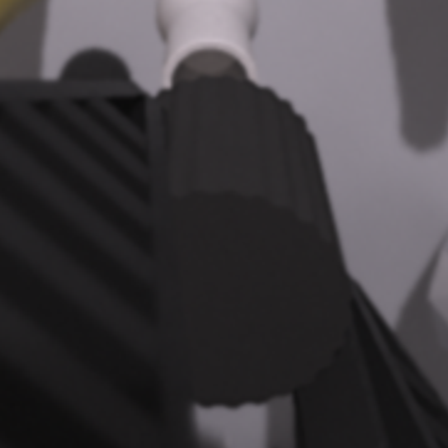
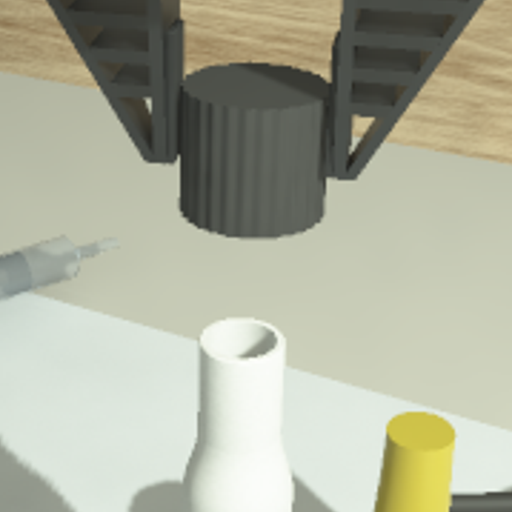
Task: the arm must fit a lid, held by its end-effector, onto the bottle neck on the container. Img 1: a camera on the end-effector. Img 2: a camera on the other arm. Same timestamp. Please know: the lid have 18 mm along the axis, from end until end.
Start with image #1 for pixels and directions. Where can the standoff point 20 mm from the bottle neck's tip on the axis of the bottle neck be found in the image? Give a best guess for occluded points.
(213, 168)
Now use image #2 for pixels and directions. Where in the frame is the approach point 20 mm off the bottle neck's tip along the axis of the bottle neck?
(245, 219)
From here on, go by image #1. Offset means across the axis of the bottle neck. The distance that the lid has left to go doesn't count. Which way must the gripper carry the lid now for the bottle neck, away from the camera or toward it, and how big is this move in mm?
Away from the camera, 2 mm.
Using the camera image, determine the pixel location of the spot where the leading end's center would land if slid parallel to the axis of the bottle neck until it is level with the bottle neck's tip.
(212, 72)
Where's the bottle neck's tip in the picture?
(210, 85)
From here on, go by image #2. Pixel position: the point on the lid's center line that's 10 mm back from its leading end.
(254, 141)
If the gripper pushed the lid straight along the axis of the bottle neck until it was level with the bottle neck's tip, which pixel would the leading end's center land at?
(247, 345)
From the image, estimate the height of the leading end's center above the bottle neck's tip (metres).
0.023
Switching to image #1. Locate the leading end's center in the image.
(217, 166)
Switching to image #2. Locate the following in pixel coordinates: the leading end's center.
(251, 209)
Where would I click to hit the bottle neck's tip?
(242, 339)
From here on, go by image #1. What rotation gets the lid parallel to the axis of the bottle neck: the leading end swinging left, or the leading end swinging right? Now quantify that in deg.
2 degrees left
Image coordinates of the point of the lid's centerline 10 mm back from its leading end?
(217, 233)
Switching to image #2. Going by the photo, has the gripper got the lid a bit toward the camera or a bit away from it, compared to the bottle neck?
A bit toward the camera, 2 mm.
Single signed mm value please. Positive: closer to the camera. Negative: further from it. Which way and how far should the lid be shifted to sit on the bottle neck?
-2
